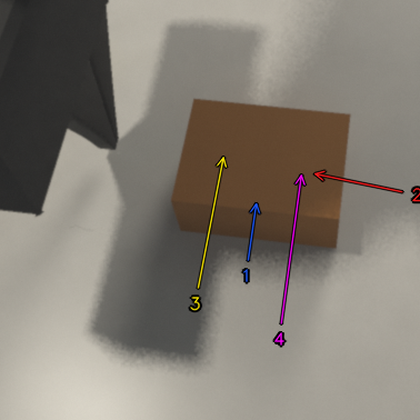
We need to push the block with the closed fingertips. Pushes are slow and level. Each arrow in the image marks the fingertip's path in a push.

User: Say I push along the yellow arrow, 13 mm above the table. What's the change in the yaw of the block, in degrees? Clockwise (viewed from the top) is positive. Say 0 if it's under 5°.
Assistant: 42
